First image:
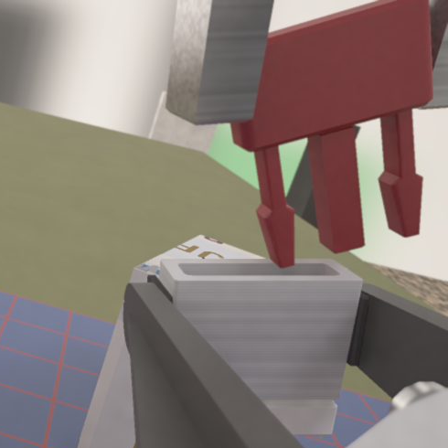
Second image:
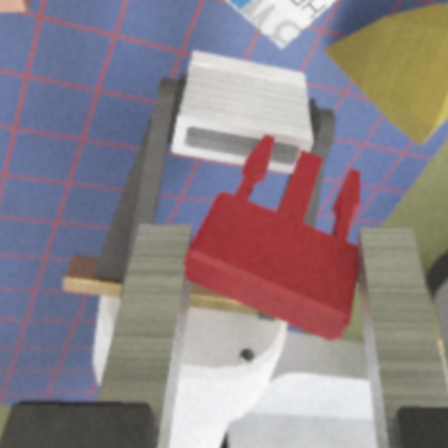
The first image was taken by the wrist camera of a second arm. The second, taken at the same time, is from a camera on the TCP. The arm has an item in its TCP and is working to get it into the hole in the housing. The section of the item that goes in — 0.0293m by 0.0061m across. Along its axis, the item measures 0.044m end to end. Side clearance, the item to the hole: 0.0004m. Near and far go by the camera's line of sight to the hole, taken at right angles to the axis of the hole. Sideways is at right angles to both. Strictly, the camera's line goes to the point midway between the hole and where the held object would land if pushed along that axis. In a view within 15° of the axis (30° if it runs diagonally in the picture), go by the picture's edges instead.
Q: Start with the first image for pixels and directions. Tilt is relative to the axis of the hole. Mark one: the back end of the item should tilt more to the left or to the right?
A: right

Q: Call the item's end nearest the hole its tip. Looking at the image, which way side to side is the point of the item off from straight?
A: Right

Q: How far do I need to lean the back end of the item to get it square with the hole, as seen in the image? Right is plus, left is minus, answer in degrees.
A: 14°

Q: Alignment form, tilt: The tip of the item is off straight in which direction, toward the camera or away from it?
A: The tip is off straight by 9° away from the camera.

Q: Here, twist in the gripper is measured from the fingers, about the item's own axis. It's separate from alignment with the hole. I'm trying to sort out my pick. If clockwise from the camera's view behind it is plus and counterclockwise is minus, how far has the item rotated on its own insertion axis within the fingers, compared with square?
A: 16°

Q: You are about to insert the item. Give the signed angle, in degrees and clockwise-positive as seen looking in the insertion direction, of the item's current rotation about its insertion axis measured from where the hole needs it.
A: +2°

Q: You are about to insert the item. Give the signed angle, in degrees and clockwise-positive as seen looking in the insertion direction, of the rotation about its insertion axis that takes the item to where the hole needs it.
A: -2°

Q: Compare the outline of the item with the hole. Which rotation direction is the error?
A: Clockwise

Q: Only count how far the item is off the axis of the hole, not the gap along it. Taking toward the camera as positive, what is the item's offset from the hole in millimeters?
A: -9.9 mm

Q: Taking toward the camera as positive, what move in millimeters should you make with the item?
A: 9.9 mm

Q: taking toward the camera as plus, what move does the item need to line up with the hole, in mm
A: +9.9 mm

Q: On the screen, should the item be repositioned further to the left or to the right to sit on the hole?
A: It should be repositioned further to the left.

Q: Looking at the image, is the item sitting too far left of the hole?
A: No
